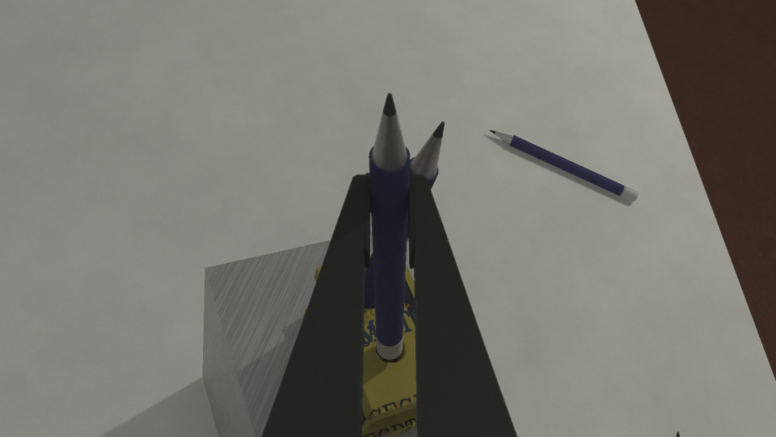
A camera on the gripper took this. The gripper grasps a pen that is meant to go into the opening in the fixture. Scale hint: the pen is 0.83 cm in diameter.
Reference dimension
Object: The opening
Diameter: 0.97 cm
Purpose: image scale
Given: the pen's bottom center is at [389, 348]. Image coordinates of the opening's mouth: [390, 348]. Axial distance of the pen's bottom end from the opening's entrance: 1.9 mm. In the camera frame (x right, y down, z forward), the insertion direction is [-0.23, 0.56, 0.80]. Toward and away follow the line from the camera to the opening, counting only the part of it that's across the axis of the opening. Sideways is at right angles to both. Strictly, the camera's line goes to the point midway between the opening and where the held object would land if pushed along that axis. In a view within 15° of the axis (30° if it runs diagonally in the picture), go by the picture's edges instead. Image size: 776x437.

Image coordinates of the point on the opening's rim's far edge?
[396, 337]
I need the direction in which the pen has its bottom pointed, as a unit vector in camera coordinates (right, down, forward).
[0.00, 0.54, 0.84]
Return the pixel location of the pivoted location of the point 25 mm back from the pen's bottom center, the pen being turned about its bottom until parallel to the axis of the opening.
[408, 313]
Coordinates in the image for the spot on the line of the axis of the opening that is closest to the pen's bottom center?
[391, 346]
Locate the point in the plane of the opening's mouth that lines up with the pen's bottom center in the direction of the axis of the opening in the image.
[388, 350]
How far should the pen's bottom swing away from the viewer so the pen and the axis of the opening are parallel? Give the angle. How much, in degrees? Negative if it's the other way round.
-8
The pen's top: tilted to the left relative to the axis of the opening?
yes
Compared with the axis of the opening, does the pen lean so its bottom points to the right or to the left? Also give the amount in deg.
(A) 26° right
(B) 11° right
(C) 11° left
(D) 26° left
B
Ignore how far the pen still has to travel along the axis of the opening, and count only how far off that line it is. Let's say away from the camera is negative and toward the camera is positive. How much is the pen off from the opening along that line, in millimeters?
+1 mm
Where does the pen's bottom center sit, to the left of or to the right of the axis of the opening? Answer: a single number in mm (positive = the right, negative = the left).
0
